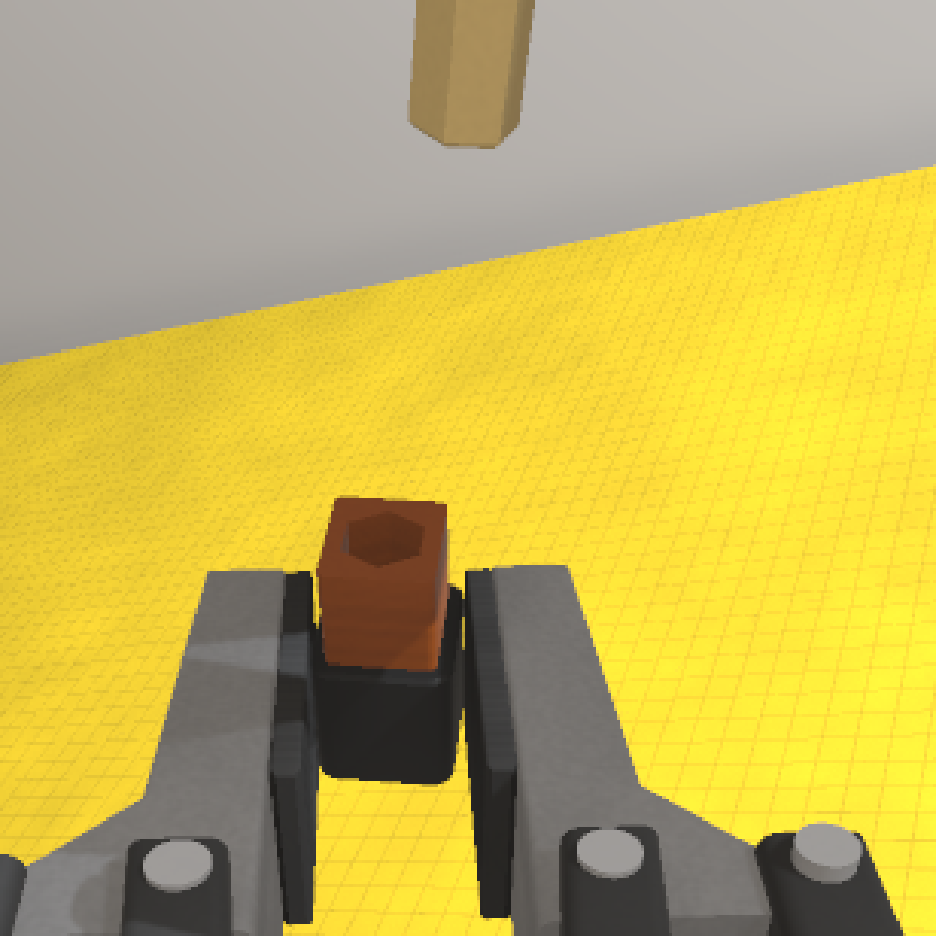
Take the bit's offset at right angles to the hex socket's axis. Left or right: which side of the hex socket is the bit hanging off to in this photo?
right

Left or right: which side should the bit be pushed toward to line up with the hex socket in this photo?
left

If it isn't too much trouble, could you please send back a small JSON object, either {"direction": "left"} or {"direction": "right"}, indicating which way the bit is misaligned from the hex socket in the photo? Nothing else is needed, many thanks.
{"direction": "right"}

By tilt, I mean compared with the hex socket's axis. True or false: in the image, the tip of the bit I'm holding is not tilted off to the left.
False

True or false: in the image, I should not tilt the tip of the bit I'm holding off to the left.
True

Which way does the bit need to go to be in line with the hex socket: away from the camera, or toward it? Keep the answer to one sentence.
It needs to go away from the camera.

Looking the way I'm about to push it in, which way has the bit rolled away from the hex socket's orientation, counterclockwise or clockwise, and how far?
Clockwise, 16°.

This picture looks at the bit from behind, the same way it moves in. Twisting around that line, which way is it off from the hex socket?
Clockwise.
